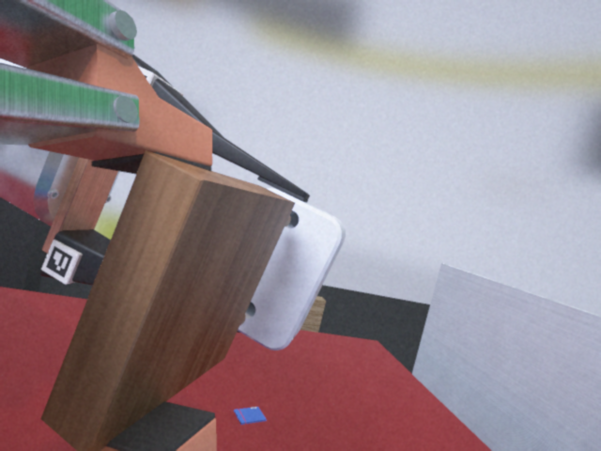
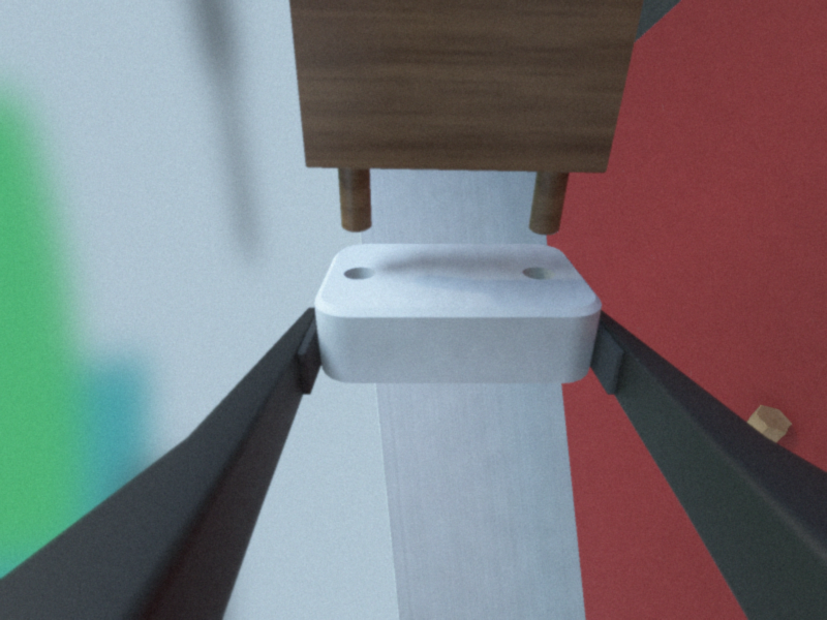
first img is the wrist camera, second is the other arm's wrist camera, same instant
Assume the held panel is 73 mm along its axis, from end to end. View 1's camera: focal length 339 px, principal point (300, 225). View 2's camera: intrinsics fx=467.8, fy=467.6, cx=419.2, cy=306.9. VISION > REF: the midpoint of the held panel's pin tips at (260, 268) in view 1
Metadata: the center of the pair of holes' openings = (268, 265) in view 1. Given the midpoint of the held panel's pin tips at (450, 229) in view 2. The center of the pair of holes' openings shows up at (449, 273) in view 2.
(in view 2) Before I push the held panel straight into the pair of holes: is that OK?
No. Swing the held panel's back end 3° away from the camera, pivoting on its leading end. Then push it straight in.
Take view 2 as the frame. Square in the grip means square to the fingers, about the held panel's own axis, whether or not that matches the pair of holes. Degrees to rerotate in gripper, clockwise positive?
-27°
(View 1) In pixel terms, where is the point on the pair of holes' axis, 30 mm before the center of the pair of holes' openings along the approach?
(241, 274)
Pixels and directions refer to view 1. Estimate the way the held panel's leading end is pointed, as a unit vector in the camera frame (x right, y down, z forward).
[0.29, 0.01, 0.96]
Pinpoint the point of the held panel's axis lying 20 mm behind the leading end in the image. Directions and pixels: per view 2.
(455, 142)
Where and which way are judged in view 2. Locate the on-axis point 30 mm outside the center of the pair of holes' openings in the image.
(453, 147)
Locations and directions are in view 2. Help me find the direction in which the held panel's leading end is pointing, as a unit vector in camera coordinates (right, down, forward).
[-0.02, 0.87, 0.50]
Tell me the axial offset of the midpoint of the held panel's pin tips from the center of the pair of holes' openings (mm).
11.3
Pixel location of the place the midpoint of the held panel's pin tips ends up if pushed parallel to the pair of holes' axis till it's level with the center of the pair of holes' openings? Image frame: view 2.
(449, 272)
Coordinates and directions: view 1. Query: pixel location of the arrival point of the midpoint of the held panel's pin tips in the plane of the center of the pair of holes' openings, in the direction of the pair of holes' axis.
(268, 265)
